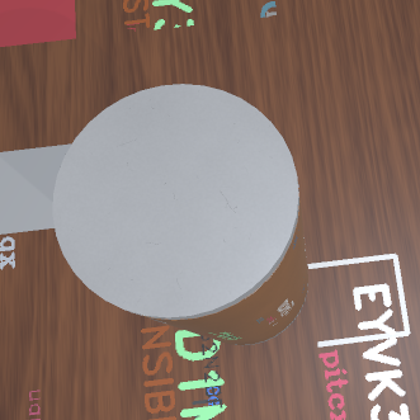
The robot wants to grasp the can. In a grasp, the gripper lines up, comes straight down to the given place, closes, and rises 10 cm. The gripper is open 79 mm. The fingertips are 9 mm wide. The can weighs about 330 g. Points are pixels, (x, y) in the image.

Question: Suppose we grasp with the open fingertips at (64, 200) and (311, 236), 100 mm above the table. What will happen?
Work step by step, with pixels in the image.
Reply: Way in: clear.
The fingers overlap it by 22 mm from their tips.
Width at the pads: 65 mm
Once gripped, the pads press on it head-on.
Weight: about 330 g
Center of mass: (221, 251), 0 mm horizontally from the middle of where it's gripped
The pads can hold that.
Answer: It's held firmly, and lifts cleanly.
